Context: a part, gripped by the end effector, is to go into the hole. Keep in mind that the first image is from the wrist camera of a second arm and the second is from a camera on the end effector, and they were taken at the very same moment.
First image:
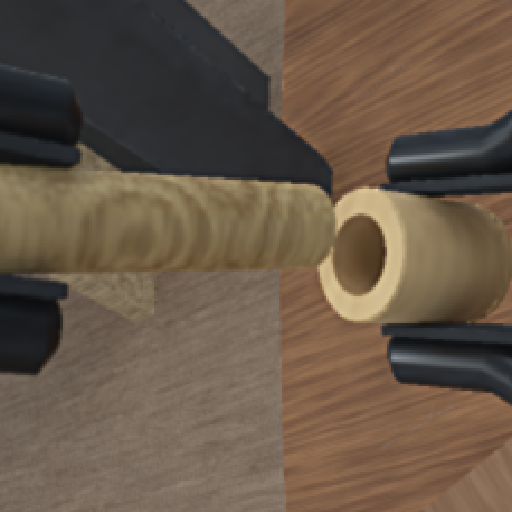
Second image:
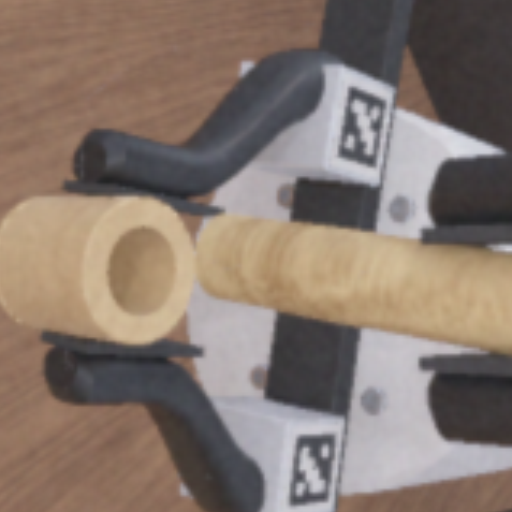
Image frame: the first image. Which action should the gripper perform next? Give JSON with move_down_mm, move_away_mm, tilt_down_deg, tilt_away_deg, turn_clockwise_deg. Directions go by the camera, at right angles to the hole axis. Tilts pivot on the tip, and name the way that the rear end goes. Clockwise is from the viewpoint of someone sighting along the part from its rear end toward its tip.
{"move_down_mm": 3.1, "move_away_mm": 3.3, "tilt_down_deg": -4, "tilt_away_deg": 3, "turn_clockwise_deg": 0}
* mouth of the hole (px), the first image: (358, 254)
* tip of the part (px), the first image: (311, 227)
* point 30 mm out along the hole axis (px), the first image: (168, 238)
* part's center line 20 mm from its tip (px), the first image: (178, 224)
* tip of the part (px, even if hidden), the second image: (222, 255)
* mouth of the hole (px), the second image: (142, 271)
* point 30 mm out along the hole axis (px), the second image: (308, 284)
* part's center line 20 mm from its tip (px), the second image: (344, 276)
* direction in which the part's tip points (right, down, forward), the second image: [-0.87, -0.12, 0.49]
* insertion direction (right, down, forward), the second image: [-0.85, -0.04, 0.53]
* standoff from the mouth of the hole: 1.13 cm
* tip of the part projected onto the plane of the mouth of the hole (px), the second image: (165, 252)
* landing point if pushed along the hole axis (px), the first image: (375, 233)
